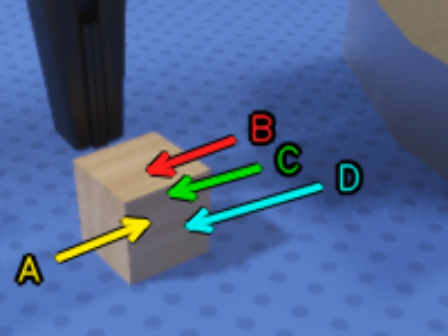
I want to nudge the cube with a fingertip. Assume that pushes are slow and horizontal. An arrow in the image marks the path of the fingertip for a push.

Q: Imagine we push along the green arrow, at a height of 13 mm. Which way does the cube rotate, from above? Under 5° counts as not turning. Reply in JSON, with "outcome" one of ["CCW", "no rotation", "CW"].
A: {"outcome": "no rotation"}
